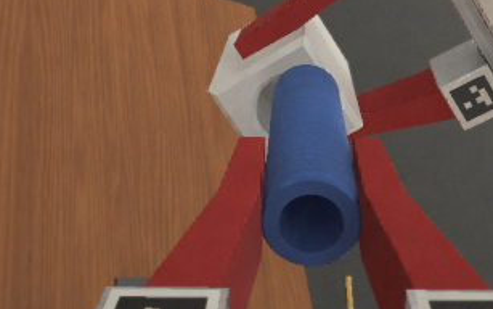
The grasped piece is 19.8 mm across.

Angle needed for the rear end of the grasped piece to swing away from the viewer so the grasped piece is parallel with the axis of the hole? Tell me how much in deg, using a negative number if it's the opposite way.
0
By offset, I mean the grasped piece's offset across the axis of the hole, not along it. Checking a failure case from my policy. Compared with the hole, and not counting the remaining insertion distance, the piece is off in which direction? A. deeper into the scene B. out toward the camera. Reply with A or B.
B
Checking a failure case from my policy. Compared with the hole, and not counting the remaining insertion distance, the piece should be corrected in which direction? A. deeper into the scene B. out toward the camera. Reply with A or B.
A
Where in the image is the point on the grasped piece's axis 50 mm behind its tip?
(309, 189)
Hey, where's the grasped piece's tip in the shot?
(306, 95)
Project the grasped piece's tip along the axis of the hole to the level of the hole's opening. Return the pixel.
(305, 88)
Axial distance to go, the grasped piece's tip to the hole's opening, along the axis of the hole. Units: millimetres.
5.8 mm
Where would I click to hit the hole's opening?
(291, 111)
